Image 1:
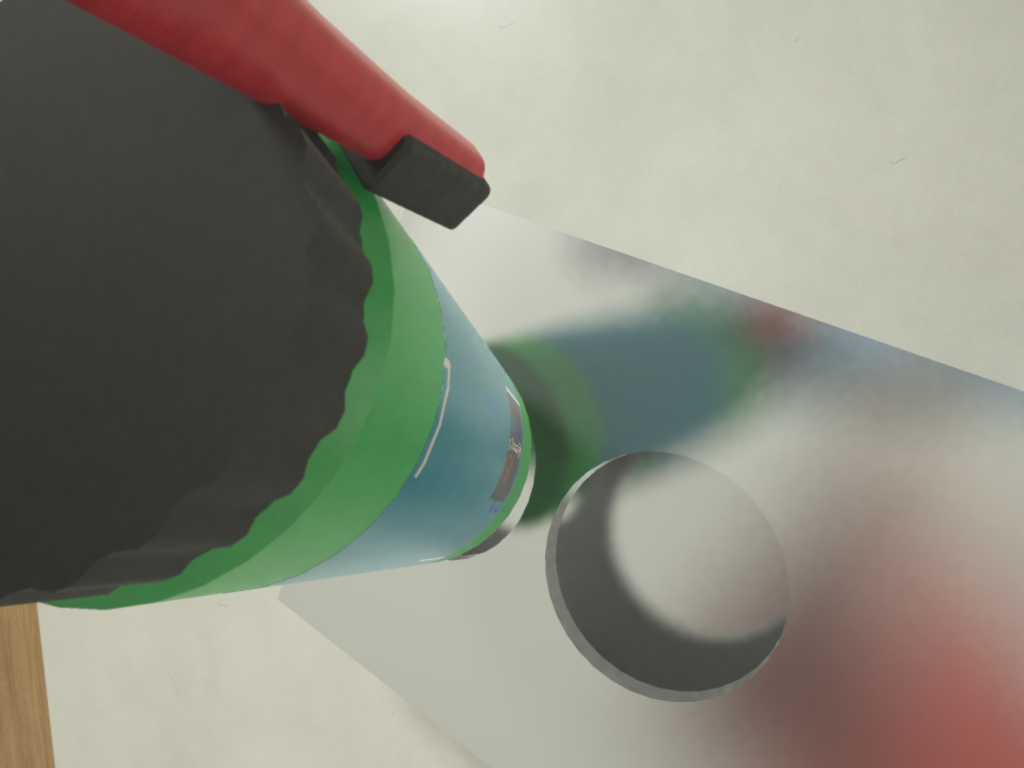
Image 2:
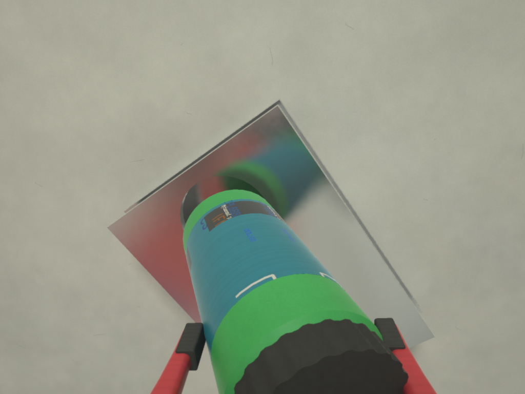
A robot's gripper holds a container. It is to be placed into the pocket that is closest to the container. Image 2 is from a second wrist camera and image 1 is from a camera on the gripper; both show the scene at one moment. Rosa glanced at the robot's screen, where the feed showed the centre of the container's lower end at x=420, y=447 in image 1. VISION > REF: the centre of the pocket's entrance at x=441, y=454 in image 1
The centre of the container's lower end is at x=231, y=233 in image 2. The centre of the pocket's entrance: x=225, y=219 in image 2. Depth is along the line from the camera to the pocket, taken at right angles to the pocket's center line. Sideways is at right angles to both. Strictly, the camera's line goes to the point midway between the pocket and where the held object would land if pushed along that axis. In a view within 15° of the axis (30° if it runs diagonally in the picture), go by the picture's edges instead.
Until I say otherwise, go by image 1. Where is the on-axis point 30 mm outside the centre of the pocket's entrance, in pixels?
x=368, y=465
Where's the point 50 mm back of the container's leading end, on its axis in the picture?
x=340, y=412
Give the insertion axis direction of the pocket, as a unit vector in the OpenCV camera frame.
[0.47, 0.01, 0.88]
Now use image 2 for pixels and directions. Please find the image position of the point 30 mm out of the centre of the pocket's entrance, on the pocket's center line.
x=215, y=243
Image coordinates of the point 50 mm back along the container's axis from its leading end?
x=257, y=283
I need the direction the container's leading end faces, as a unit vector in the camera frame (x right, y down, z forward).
[-0.31, -0.36, 0.88]
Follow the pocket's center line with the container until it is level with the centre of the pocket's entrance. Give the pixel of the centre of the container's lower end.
x=236, y=220
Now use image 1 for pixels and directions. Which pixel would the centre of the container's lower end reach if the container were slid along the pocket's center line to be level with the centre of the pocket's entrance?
x=459, y=442
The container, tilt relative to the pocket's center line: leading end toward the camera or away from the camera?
away
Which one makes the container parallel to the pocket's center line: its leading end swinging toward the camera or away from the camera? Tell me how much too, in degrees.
toward, 21 degrees
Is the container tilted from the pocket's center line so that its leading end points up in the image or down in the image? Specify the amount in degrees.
down, 9 degrees
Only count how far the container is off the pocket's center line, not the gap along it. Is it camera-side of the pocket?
Yes.
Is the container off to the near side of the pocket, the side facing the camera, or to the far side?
near
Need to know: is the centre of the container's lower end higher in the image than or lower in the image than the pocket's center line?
higher
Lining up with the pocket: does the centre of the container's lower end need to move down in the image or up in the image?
down
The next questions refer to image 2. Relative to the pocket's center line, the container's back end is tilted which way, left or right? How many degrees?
right, 21 degrees
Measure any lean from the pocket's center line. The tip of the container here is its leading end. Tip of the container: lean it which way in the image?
Right
